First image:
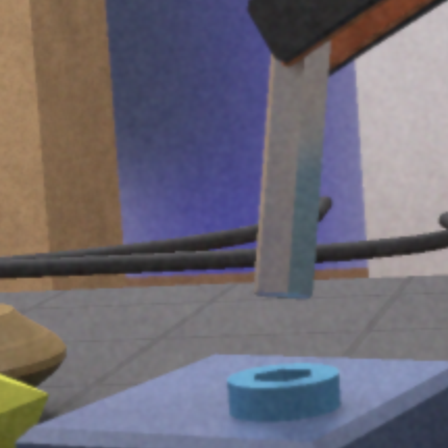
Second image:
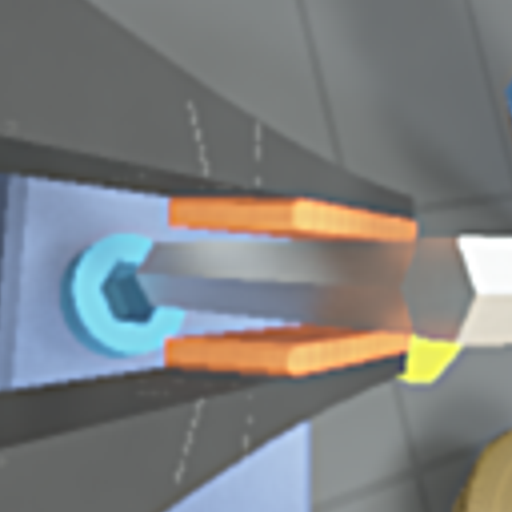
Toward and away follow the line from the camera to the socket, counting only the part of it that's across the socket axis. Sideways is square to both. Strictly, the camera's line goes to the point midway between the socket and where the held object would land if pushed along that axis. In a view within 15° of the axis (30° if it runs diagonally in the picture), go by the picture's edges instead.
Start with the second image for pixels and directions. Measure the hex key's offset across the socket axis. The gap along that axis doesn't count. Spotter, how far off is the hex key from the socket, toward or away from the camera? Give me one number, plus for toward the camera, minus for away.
+0.7 mm

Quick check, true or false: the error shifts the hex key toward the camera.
True

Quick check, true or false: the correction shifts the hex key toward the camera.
False

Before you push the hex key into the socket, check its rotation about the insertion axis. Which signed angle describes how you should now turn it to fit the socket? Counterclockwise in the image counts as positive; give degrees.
-7°

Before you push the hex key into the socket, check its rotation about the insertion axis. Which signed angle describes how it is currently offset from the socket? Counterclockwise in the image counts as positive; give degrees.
+7°

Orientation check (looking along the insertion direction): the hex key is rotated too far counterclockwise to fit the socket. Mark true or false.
True

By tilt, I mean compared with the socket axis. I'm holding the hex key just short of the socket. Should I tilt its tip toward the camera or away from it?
Toward the camera.

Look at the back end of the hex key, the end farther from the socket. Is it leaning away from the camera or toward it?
Toward it

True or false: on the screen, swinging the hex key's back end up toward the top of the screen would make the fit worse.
False

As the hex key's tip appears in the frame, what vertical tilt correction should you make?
Tip tilted down
